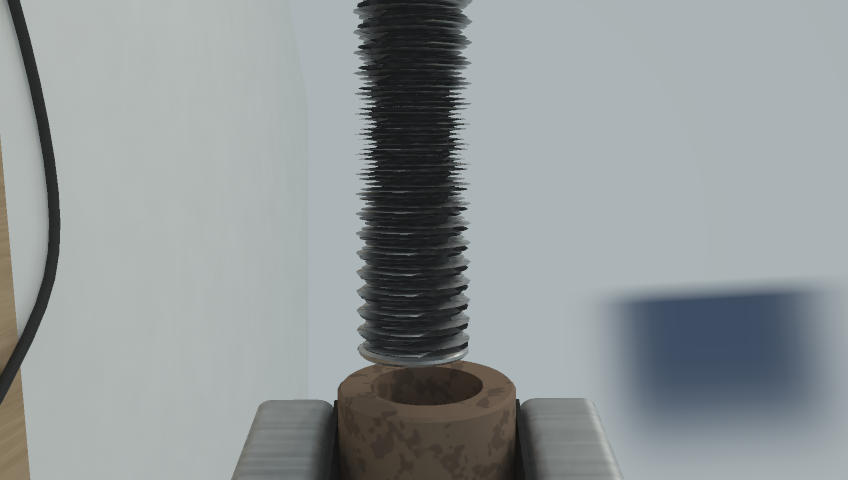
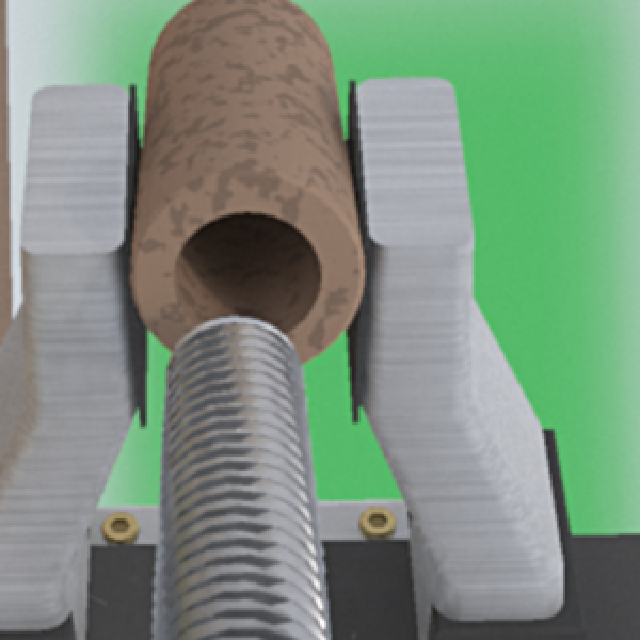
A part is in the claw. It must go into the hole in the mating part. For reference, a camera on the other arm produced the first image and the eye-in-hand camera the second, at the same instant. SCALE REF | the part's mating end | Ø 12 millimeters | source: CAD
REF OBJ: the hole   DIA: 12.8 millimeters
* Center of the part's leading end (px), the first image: (413, 353)
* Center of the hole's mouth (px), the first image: (426, 384)
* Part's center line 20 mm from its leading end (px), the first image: (413, 162)
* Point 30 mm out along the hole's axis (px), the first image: (424, 117)
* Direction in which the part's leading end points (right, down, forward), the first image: [0.00, 0.99, 0.12]
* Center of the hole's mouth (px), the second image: (247, 279)
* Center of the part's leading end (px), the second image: (234, 374)
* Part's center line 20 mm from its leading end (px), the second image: (237, 498)
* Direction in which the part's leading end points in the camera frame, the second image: [-0.02, -0.48, 0.88]
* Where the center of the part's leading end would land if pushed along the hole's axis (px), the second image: (233, 341)
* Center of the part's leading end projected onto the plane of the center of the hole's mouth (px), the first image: (414, 404)

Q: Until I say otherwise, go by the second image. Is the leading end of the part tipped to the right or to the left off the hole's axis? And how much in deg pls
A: 0°

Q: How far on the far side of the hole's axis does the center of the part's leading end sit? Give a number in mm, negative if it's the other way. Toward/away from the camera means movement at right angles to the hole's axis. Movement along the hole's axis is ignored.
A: 6.1

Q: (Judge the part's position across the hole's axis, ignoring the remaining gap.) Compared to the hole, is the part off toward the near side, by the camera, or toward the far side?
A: Toward the far side, 6.1 mm.

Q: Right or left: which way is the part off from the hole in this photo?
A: It's off to the left.

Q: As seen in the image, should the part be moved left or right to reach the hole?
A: Right

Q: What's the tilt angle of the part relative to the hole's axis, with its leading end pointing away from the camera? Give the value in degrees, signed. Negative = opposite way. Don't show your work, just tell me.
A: 3

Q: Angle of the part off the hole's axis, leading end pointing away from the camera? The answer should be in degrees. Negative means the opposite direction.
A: 3
